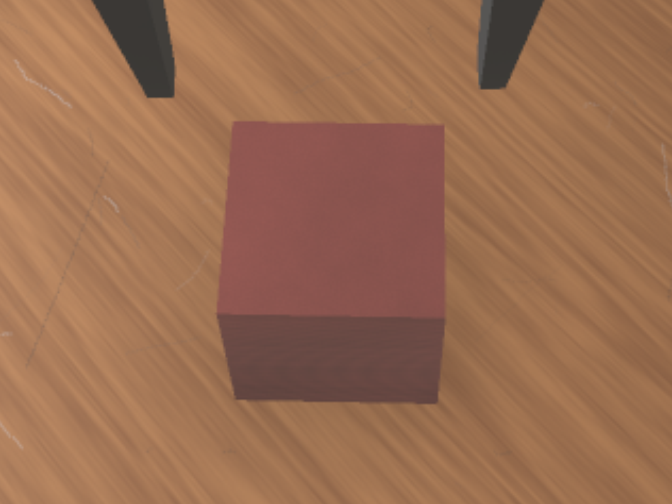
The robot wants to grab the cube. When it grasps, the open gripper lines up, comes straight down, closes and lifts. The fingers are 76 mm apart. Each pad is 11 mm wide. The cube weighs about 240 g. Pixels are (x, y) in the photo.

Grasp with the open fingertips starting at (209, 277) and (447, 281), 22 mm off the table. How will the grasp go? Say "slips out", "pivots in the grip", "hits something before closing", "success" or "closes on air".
success
